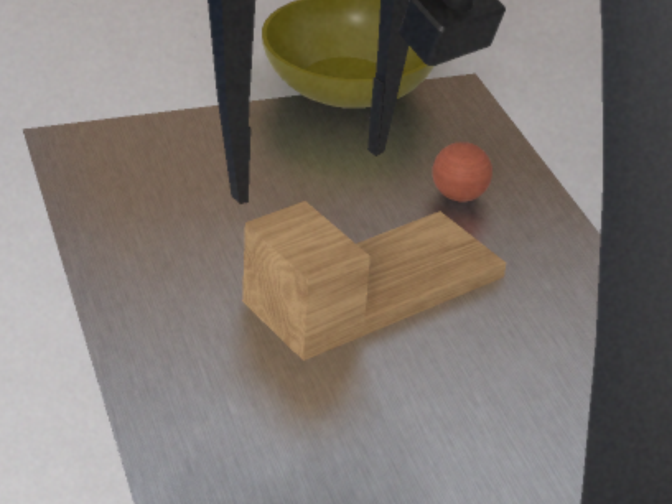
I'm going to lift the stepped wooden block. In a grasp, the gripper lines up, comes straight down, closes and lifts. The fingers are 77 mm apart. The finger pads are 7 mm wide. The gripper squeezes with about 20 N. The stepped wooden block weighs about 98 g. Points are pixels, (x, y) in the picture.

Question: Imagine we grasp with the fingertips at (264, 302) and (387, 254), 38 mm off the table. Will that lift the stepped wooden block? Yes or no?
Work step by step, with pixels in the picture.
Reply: Way in: clear.
The fingers overlap it by 14 mm from their tips.
Width at the pads: 37 mm
Once gripped, the pads press on it head-on.
Weight: about 98 g
Center of mass: (337, 276), 27 mm horizontally from the middle of where it's gripped
The pads can hold that.
Answer: Yes
